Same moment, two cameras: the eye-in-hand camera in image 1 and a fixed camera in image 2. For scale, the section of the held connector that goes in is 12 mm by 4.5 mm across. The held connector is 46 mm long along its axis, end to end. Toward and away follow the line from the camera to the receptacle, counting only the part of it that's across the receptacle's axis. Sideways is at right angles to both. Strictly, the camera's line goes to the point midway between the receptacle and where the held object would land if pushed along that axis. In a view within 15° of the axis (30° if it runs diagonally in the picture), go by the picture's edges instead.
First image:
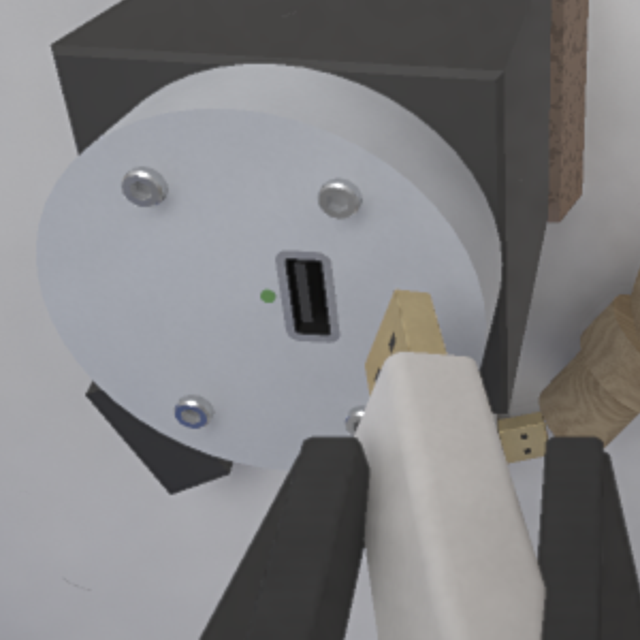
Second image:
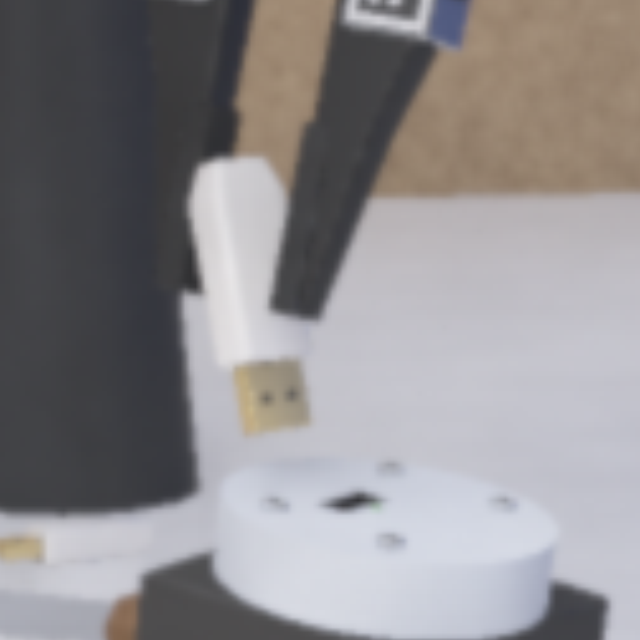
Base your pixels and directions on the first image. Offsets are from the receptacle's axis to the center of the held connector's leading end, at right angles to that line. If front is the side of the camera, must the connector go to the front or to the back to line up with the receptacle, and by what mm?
To the back, 9.7 mm.
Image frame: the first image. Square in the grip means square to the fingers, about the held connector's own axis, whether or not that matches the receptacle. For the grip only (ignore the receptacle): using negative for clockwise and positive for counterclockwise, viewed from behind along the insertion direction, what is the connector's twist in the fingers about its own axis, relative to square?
-25°
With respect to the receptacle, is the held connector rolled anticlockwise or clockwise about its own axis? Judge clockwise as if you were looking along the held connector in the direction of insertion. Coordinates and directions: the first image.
Clockwise
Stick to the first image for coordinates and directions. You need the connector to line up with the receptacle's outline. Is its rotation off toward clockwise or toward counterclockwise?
It's off toward clockwise.
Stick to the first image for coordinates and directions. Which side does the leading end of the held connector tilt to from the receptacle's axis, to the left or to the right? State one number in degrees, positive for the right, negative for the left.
-22
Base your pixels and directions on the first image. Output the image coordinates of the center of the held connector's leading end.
(396, 328)
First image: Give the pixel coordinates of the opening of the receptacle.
(308, 297)
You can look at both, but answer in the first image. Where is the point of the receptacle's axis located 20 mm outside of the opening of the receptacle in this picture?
(247, 407)
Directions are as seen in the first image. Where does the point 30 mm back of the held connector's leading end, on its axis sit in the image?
(444, 542)
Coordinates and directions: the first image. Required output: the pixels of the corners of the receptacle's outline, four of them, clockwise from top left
(283, 257), (322, 259), (331, 336), (295, 333)
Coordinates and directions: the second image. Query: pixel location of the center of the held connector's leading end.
(278, 430)
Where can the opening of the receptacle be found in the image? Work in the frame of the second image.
(352, 502)
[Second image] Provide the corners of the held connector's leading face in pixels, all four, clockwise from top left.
(243, 436), (256, 434), (313, 424), (299, 427)
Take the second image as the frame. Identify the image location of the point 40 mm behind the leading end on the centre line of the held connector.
(237, 198)
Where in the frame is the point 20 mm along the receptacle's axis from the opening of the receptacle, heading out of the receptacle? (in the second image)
(366, 390)
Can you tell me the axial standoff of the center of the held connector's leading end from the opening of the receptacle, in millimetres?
9.8 mm
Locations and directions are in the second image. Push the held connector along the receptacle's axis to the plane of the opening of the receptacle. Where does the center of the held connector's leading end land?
(272, 484)
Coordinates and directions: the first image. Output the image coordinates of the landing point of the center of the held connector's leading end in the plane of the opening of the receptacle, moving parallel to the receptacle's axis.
(416, 279)
